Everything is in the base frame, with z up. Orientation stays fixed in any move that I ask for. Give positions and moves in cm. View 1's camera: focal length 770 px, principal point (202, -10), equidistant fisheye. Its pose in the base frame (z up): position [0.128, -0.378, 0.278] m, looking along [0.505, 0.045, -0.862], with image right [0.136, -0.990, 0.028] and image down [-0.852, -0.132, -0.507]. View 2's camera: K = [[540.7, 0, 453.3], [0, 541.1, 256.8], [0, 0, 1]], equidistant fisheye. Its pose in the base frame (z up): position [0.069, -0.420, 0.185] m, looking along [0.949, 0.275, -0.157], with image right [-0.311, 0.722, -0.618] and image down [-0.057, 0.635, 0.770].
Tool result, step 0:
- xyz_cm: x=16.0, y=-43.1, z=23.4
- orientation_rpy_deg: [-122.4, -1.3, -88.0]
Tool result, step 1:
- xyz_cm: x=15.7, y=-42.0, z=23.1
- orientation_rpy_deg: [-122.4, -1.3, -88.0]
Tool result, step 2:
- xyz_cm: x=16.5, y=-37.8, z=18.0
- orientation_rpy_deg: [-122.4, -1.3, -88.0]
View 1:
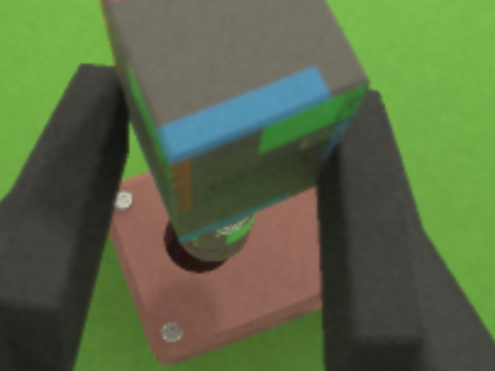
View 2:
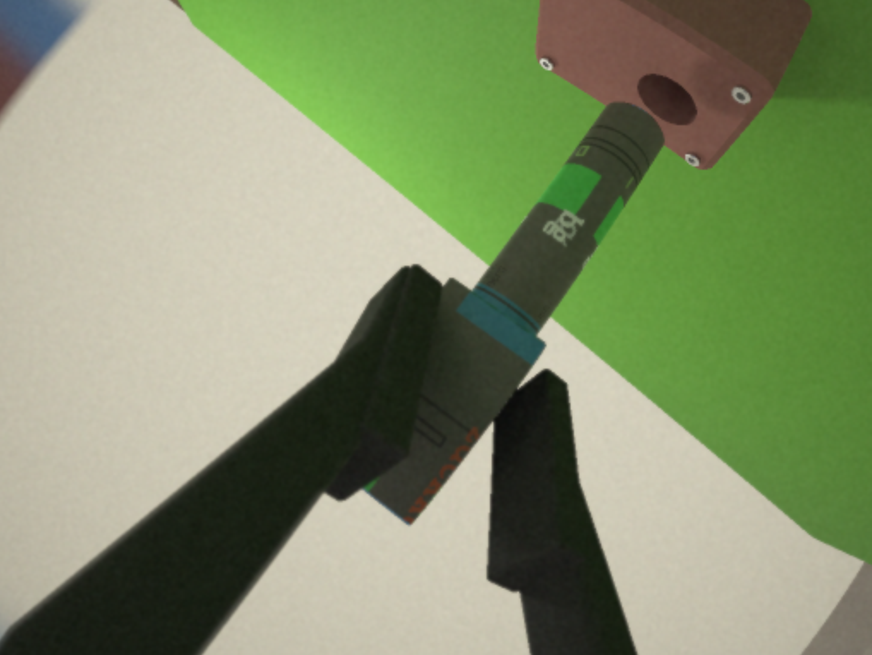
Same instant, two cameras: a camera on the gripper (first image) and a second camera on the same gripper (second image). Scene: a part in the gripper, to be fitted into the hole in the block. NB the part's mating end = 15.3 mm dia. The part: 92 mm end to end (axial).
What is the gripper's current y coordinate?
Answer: -37.8 cm
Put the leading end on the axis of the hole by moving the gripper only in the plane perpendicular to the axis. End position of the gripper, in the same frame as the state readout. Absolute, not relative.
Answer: x=16.4, y=-37.5, z=18.0
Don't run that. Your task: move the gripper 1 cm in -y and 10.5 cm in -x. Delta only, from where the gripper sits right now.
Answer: x=-10.5, y=-1.0, z=0.0
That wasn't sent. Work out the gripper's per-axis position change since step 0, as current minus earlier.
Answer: x=0.5, y=5.3, z=-5.4
